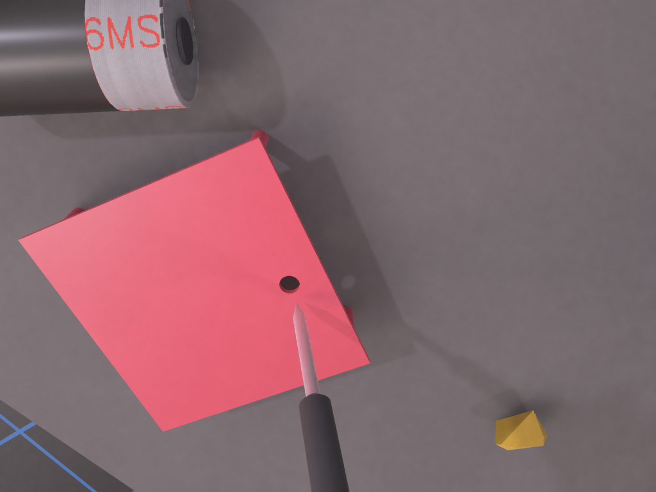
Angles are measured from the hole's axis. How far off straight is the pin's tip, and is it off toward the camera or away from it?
7.8°, toward the camera

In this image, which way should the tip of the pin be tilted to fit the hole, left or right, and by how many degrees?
Right, 11.0 degrees

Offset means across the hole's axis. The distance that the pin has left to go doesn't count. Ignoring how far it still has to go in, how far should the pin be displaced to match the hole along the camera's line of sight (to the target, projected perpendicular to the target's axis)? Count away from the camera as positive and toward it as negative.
-4.4 mm

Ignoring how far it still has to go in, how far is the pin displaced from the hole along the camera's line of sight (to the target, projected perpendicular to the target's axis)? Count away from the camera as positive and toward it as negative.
+4.4 mm

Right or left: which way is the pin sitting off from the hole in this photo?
right

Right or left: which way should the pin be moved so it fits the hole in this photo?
left

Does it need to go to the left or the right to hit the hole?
left
